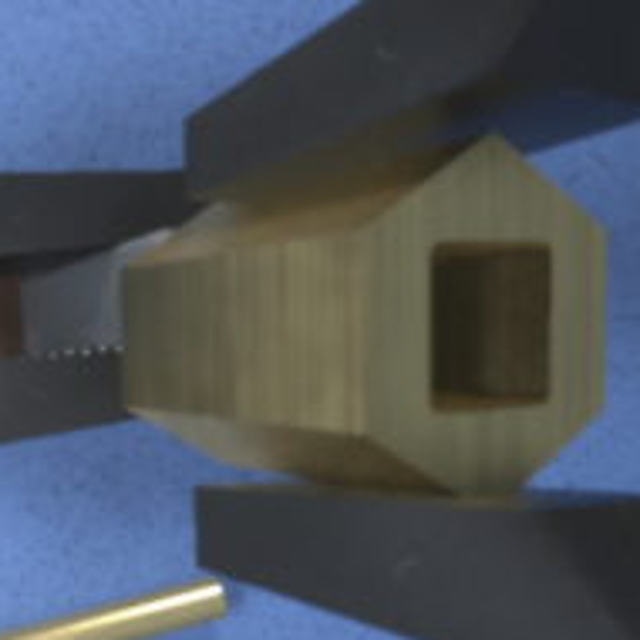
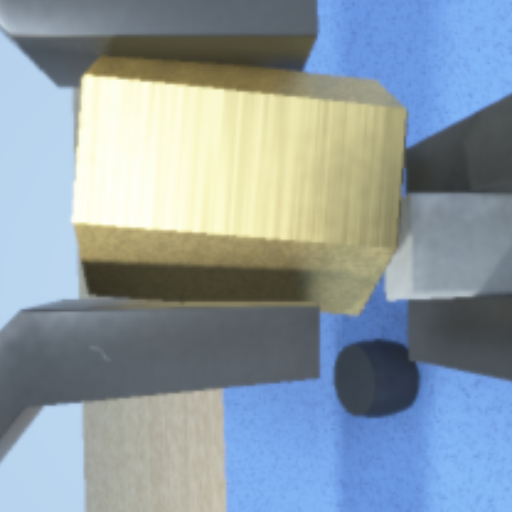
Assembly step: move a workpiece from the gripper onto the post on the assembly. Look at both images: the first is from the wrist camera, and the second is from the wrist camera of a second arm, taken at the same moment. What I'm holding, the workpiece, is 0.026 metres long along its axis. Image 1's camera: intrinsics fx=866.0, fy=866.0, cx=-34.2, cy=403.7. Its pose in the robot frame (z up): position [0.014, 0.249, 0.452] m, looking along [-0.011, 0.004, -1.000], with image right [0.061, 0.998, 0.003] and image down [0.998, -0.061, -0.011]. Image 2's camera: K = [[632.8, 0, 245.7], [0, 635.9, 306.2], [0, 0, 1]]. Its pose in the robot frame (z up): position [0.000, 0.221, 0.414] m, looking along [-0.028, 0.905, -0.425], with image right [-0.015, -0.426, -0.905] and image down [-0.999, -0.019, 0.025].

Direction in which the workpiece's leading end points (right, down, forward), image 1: [-0.35, -0.06, 0.93]
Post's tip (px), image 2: (397, 250)
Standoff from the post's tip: 0.29 cm
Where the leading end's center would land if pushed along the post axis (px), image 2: (400, 197)
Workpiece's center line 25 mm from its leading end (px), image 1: (479, 327)
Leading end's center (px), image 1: (217, 334)
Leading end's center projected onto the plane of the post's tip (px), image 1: (196, 337)
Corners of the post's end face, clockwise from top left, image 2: (384, 209), (410, 192), (413, 297), (386, 300)
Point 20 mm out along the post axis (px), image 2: (192, 252)
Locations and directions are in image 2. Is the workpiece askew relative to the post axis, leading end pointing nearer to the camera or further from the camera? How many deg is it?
Further, 2.2°
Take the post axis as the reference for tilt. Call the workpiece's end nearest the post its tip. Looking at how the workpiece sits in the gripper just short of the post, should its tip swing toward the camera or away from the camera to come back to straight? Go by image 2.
Its tip should swing 2.2° toward the camera.
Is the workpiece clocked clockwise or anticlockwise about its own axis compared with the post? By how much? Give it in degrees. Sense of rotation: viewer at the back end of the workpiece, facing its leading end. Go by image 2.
Clockwise, 1.8°
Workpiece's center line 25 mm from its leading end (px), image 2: (106, 174)
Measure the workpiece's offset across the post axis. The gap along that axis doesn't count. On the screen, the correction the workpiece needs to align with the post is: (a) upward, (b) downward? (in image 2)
(b) downward
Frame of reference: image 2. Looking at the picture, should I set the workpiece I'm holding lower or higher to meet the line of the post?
lower
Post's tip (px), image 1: (202, 282)
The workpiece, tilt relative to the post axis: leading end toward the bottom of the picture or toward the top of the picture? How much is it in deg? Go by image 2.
Down, 5.4°
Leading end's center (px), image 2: (370, 198)
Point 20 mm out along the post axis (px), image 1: (389, 235)
